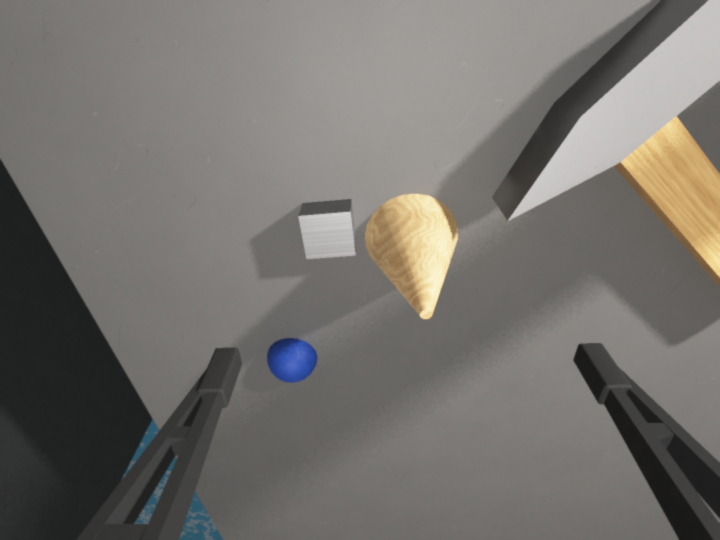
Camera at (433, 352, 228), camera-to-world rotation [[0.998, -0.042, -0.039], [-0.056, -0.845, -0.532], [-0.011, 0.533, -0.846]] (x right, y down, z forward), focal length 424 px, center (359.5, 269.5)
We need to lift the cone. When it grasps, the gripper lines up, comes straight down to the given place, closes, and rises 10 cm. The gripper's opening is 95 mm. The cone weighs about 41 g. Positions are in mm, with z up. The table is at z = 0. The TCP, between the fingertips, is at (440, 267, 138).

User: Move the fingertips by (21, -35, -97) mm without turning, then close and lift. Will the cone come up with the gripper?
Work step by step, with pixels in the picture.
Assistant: Open fingertips: (339, 272) and (522, 269)
Their height above the table: 41 mm
Way in: clear.
The fingers overlap it by 34 mm from their tips.
Width at the pads: 27 mm
Once gripped, the pads press on it about 20° from head-on.
Weight: about 41 g
Center of mass: (414, 254), 2 mm horizontally from the middle of where it's gripped
The pads can hold that.
Answer: Yes

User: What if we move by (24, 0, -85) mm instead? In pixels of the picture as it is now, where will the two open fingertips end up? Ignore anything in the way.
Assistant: (339, 222) and (551, 218)

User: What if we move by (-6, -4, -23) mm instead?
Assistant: (242, 318) and (525, 314)
